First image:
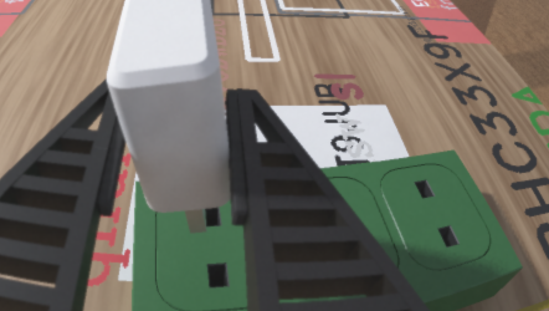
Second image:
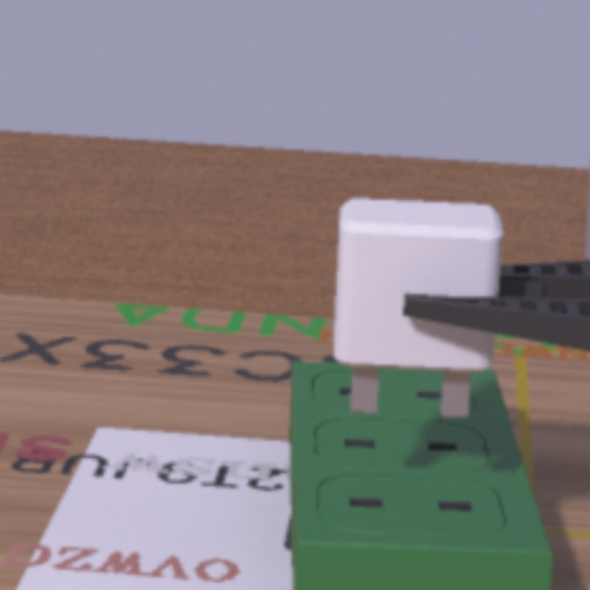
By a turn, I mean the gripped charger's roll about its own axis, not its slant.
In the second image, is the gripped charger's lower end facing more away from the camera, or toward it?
Away

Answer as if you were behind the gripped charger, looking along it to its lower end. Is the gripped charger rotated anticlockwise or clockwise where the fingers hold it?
Anticlockwise

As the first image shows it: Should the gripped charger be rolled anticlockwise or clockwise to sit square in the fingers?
Clockwise

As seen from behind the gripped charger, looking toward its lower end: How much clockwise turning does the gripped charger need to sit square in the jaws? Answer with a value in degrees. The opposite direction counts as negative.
+2.9
